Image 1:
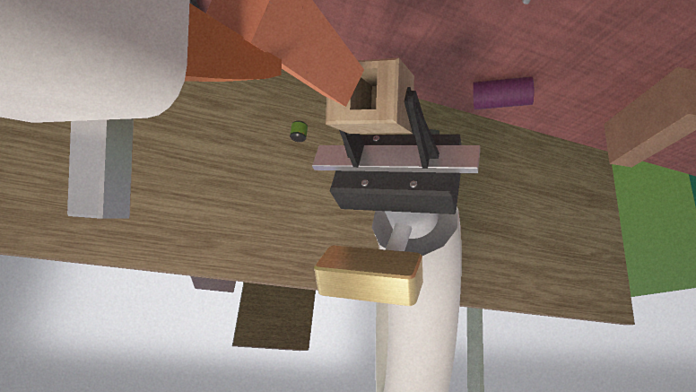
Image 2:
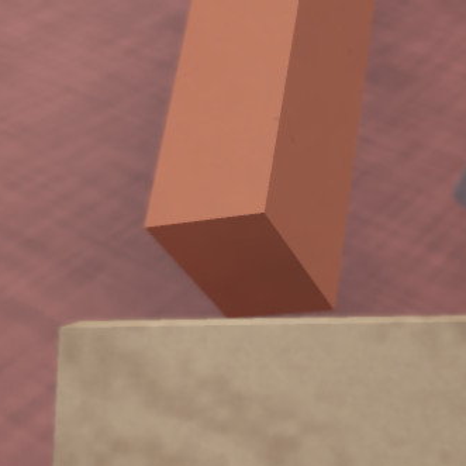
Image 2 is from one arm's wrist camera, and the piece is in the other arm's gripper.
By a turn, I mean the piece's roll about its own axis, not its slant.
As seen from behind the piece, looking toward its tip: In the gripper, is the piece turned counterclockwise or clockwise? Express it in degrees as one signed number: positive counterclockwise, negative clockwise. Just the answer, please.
-25.5
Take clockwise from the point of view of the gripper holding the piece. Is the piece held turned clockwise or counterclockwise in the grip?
clockwise
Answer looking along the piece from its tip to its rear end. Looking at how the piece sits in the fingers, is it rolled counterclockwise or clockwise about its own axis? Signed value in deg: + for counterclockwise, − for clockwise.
25.5
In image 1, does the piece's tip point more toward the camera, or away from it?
away
